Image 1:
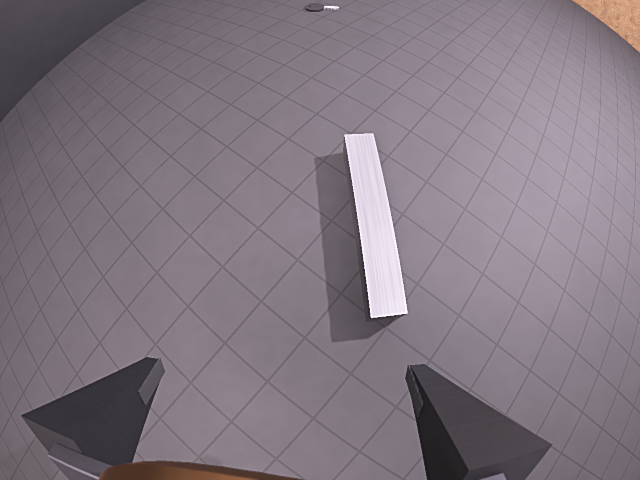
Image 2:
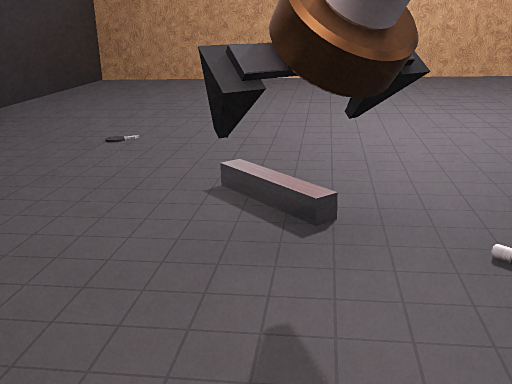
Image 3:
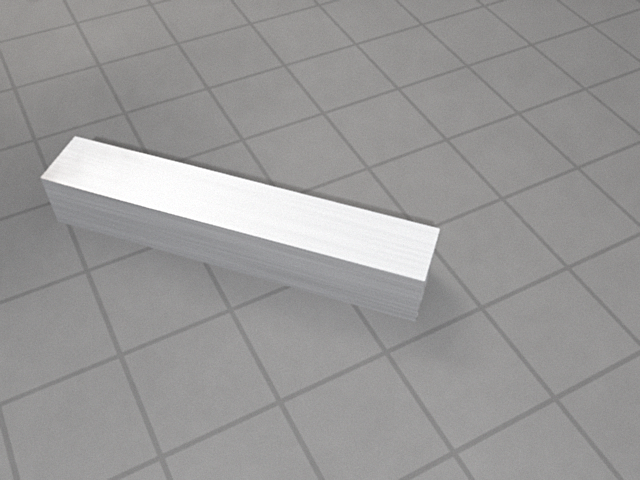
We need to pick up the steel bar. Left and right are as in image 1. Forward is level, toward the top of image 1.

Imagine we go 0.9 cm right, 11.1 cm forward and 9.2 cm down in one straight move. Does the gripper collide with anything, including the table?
Yes.
